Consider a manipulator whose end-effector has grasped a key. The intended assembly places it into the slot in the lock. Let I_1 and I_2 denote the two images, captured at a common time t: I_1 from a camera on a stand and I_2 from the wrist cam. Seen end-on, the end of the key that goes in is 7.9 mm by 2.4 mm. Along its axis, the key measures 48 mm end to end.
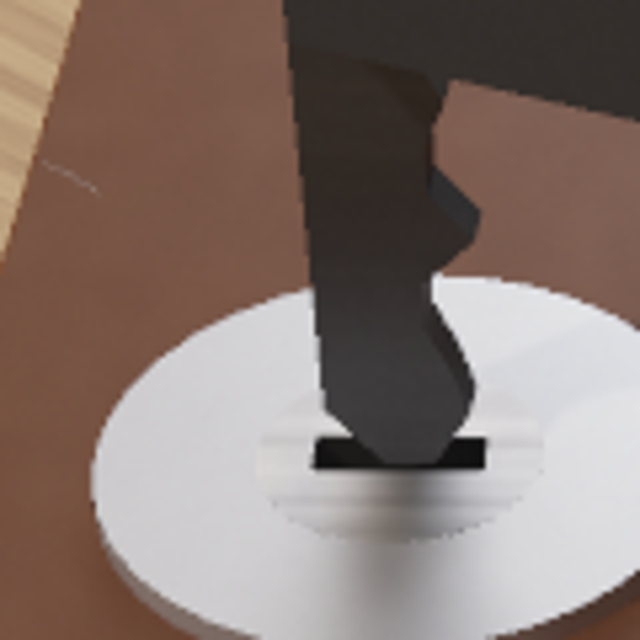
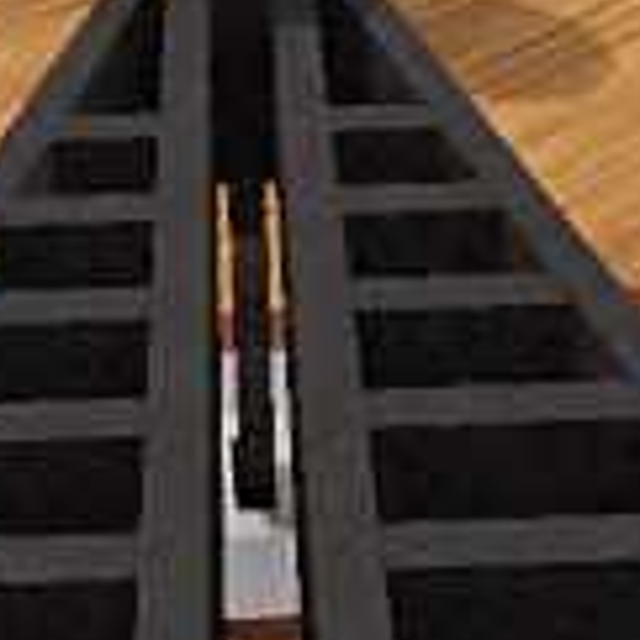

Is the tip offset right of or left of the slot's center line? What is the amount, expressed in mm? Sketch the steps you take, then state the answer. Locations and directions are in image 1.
Tip at [413, 448], slot at [399, 454]
Gap along the axis ≈ 0.1 mm
Pushed straight in, it lands at [413, 450]
Its miss has a component of 14.3 px right
Scale that way ≈ 20.94 px/mm
Offset = 14.3 / 20.94 = 0.7 mm
=> Right, 0.7 mm
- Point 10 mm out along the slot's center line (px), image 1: [384, 282]
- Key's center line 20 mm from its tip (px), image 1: [383, 92]
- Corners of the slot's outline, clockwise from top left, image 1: [317, 435], [489, 437], [483, 473], [309, 471]
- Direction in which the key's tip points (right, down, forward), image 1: [0.07, 0.75, 0.66]
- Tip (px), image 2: [257, 477]
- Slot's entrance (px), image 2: [253, 473]
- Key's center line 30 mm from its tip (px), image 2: [242, 75]
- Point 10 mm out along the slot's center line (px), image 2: [248, 348]
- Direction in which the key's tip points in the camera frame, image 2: [0.03, 0.88, 0.47]
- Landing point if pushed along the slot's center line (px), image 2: [257, 479]
